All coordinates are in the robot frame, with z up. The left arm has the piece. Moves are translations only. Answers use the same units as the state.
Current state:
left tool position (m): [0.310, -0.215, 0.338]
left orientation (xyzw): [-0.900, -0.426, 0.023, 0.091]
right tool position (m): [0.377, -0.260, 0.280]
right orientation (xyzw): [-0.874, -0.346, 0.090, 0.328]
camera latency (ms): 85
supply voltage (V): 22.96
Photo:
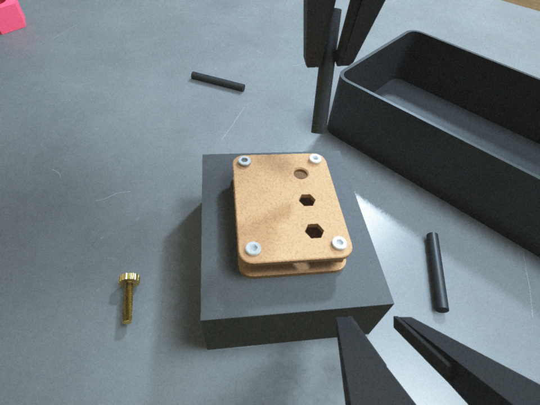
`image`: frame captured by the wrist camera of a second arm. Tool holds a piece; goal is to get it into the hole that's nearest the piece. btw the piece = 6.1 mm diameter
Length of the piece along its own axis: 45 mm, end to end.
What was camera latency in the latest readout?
85 ms
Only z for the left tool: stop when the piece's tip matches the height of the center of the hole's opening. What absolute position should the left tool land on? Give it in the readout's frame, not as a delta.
[0.310, -0.215, 0.315]
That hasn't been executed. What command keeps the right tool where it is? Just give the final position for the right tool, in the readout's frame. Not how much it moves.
[0.377, -0.260, 0.280]
